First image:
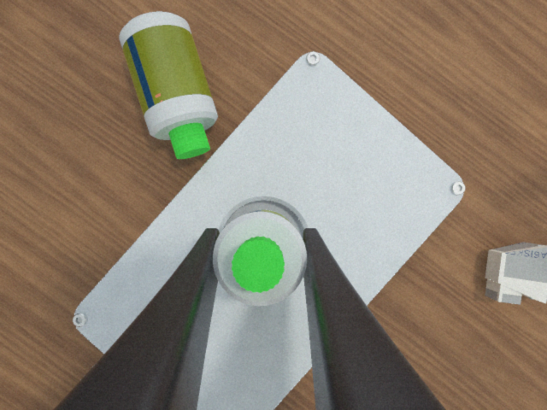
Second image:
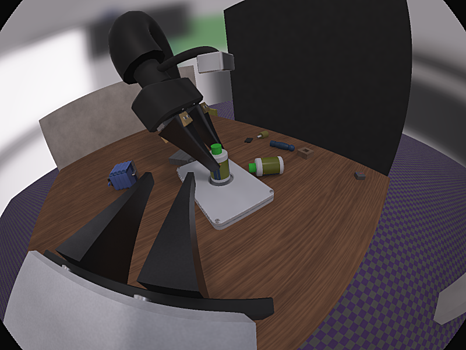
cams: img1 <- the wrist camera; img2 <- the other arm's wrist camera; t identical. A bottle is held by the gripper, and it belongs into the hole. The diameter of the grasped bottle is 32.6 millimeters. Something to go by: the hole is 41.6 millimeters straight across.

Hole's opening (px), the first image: (263, 243)
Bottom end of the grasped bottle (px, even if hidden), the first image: (263, 243)
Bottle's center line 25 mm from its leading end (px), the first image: (261, 250)
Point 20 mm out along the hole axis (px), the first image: (262, 248)
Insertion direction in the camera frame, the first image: [0.00, 0.00, 1.00]
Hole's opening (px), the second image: (220, 178)
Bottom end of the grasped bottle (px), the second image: (220, 177)
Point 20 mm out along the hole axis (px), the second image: (219, 168)
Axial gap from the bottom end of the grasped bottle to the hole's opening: 0.2 mm
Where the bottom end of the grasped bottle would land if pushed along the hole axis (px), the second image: (220, 178)
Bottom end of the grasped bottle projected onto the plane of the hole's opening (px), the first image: (263, 243)
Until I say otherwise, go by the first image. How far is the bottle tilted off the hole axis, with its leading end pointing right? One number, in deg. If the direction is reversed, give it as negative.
0
